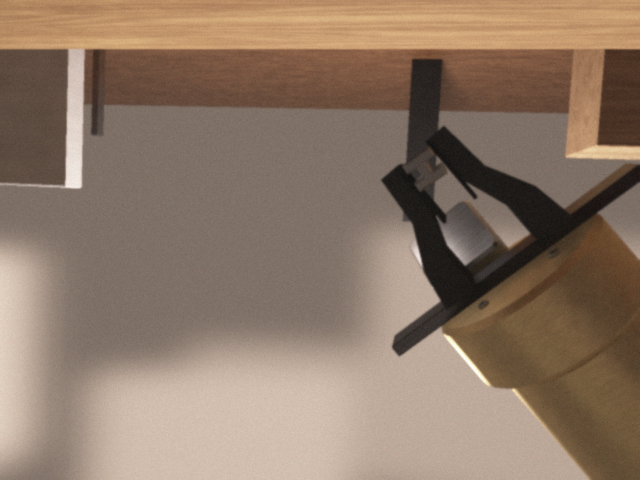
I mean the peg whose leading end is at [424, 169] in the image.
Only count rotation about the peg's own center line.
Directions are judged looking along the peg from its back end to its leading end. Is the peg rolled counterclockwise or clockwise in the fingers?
Counterclockwise

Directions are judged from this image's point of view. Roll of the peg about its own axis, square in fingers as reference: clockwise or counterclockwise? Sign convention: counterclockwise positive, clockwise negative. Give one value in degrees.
-5.4

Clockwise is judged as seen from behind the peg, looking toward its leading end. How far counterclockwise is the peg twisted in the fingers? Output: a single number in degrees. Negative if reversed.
5.4

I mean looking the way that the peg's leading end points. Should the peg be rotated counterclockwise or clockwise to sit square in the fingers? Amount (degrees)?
Clockwise, 5.4°
